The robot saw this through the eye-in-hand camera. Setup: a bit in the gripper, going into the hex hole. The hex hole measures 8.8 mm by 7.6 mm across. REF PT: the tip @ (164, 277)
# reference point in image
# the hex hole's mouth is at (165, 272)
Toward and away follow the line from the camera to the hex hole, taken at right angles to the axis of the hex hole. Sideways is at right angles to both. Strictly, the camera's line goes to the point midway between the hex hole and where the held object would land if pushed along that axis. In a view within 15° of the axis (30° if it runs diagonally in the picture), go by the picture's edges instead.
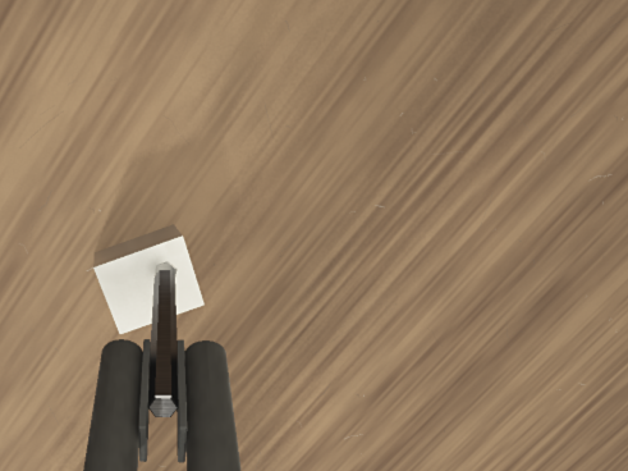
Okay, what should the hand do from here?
Swing the bit's back end 10.4 degrees right and 5.6 degrees toward the camera, pivoting on its tip. Roll it 18.2 degrees counterclockwise, as seen from its back end. Move the bit 1.2 mm right and 0.6 mm away from the camera. Then slide it straight in.
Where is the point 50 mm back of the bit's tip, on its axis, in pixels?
(163, 345)
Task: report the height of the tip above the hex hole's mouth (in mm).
7.6 mm
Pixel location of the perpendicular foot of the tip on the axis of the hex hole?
(168, 277)
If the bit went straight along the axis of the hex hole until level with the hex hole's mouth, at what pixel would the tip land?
(162, 272)
